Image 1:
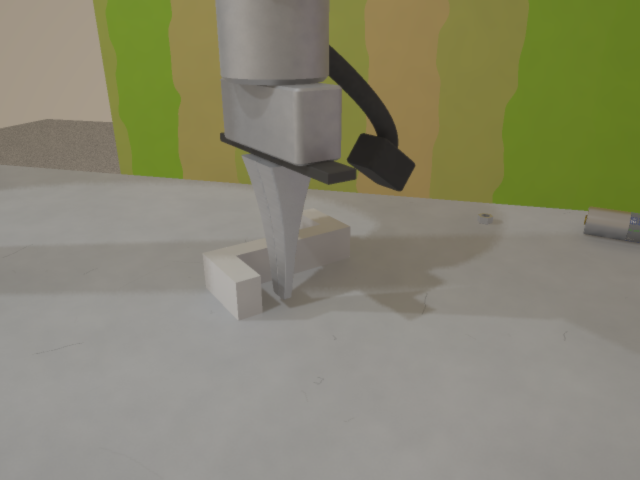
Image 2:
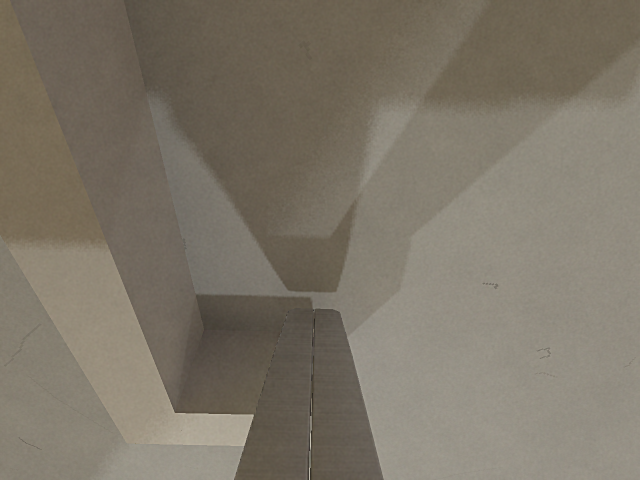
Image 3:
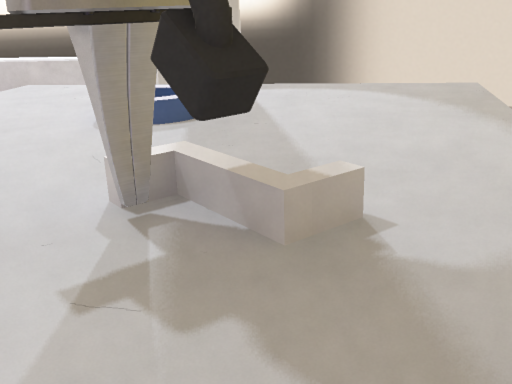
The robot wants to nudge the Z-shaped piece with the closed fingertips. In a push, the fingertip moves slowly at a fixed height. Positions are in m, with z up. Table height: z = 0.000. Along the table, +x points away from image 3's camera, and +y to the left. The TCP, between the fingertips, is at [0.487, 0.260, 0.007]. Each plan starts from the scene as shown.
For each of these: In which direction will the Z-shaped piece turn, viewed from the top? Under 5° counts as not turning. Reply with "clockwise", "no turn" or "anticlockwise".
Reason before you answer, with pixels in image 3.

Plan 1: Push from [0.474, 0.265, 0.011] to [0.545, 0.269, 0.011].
Center of mass: [227, 185]
Path: [119, 205] to [139, 167]
Looking along the push, its line passes 0.057 m left of the center of mass.
Pushing on the left turns it clockwise.
Answer: clockwise

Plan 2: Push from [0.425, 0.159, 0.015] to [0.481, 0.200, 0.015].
Center of mass: [227, 185]
Path: [334, 228] to [243, 190]
The line of the push goes through the center of mass.
That leaves almost no lever to turn it.
Answer: no turn

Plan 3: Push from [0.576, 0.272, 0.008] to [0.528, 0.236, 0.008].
Center of mass: [227, 185]
Path: [144, 159] to [188, 178]
The line of the push goes through the center of mass.
That leaves almost no lever to turn it.
Answer: no turn
